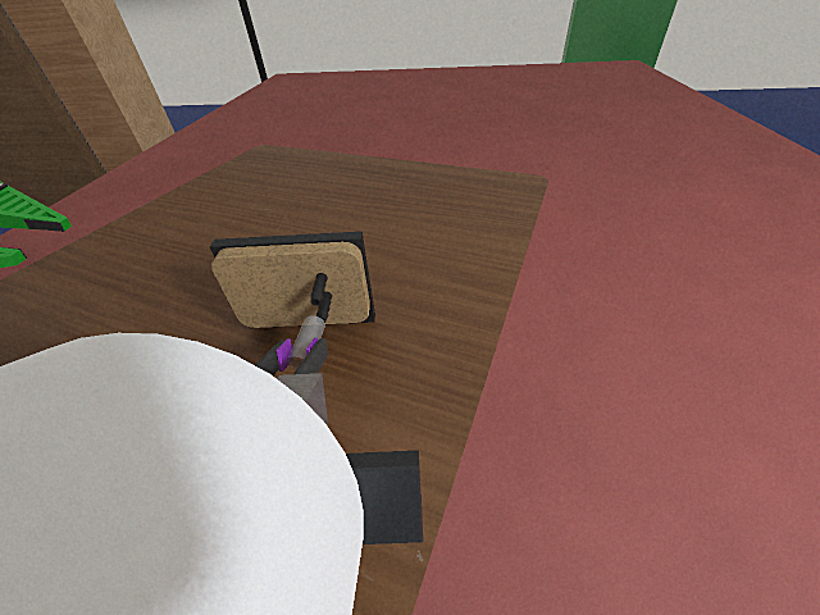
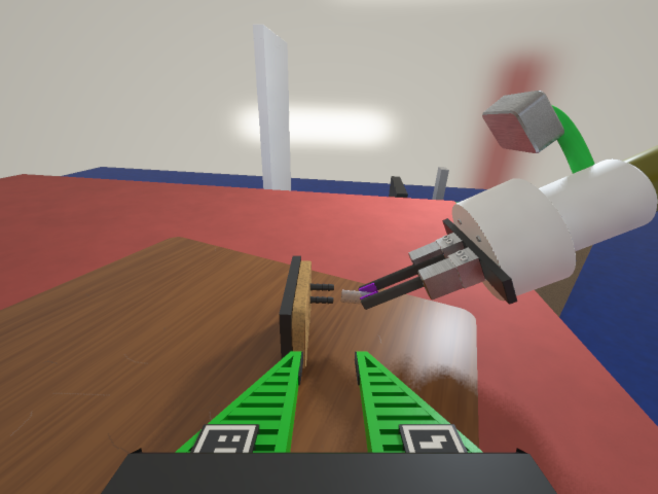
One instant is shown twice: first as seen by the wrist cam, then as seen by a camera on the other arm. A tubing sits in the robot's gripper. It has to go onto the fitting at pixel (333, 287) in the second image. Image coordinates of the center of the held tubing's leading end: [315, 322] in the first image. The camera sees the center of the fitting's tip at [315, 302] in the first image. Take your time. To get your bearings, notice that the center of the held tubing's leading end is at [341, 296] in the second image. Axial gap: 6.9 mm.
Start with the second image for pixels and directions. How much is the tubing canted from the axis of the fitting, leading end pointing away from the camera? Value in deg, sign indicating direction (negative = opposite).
6
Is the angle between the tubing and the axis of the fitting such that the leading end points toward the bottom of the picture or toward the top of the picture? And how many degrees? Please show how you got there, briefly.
Leading end at [341, 296]
10 mm back along its center line: [353, 297]
If it were straight, that would be at [353, 296]
The difference has a component of 0.8 px toward the bottom of the picture
At about 1.17 px/mm, that's 0.8 / 1.17 = 0.7 mm
Its back end leans asin(0.7 / 10) = 4° that way, so its leading end points toward the top of the picture
Answer: Up, 4°
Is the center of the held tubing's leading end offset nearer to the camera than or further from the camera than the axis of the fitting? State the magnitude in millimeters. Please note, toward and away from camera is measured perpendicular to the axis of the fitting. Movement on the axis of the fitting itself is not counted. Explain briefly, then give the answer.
The second image: leading end at [341, 296], fitting at [333, 287]
The first image: leading end at [315, 322], fitting at [315, 302]
Let g be the gap along the axis, d the offset away from the second image's camera, and s the offset downward in the second image
s ≈ 7.1 mm
In the second image it looks 6.8 mm out along the axis: 1.0 g - 0.04 d = 6.8
In the first image it looks 2.3 mm across the axis (right is positive): 0.98 d - 0.2 s = 2.3
Solving: g = 7.0 mm, d = 3.8 mm
Answer: Further, 3.8 mm
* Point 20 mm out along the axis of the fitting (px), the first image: [308, 330]
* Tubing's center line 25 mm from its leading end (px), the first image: [299, 360]
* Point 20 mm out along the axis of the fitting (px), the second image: [357, 288]
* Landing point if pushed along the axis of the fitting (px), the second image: [333, 295]
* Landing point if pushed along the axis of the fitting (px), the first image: [317, 313]
